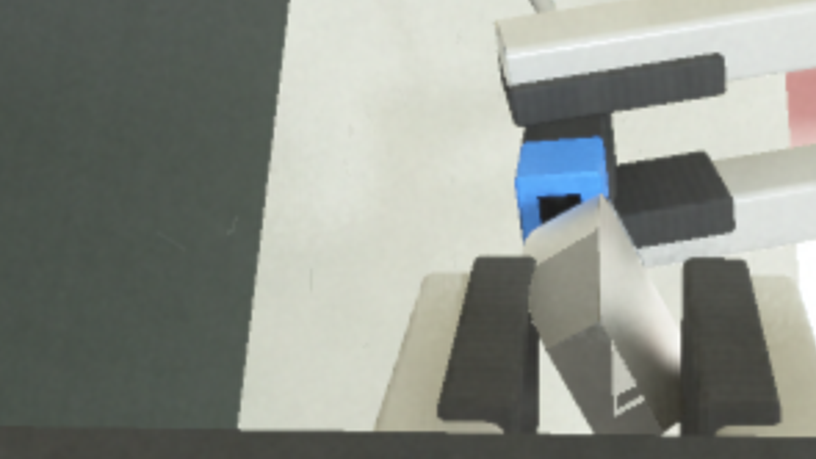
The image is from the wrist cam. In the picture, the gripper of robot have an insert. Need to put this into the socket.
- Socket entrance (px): (563,229)
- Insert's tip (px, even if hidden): (608,237)
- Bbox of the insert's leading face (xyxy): [574, 197, 641, 277]
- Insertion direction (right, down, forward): [0.05, -0.46, 0.89]
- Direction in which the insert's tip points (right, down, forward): [0.03, -0.15, 0.99]
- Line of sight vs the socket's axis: 29 degrees
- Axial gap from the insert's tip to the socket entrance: 2 mm
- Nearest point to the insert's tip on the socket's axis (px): (562,240)
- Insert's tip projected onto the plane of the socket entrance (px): (608,226)

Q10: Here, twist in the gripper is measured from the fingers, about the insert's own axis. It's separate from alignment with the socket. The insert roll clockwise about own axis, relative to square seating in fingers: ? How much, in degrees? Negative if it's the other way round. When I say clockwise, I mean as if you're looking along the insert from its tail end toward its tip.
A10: -30

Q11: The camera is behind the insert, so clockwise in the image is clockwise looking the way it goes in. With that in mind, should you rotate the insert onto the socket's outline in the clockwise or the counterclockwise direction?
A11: Rotate it in the clockwise direction.

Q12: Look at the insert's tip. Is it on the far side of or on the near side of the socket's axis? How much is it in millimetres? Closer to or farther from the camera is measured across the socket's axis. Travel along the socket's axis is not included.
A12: Near side, 1 mm

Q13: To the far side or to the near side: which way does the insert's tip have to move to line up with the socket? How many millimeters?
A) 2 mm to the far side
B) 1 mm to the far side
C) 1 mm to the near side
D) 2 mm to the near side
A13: B

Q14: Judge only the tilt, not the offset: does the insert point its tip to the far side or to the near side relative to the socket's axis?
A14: Far side

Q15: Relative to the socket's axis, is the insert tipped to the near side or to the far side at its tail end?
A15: Near side
